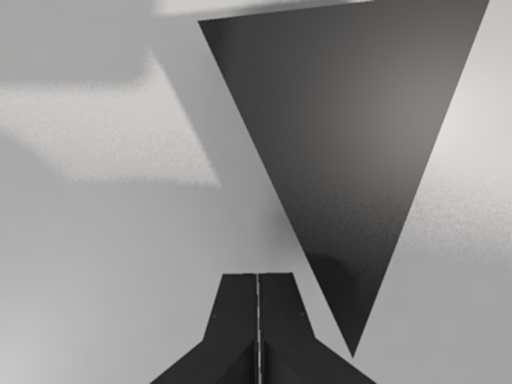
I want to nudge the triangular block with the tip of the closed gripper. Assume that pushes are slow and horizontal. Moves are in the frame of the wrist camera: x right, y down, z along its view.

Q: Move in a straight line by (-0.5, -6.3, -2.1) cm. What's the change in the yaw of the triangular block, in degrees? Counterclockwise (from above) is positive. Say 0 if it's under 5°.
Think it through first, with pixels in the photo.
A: The push goes from (258, 298) to (233, 30).
In the photo, it goes mostly up.
The center of mass is at (328, 133). Projected to the push's height, it's at (324, 130).
The push's line passes left of the center of mass.
Pushing up, left of the center of mass, turns it clockwise.
Answer: -11

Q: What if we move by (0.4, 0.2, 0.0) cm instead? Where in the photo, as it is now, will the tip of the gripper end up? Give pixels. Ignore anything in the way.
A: (272, 305)

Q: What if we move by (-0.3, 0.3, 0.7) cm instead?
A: (246, 300)
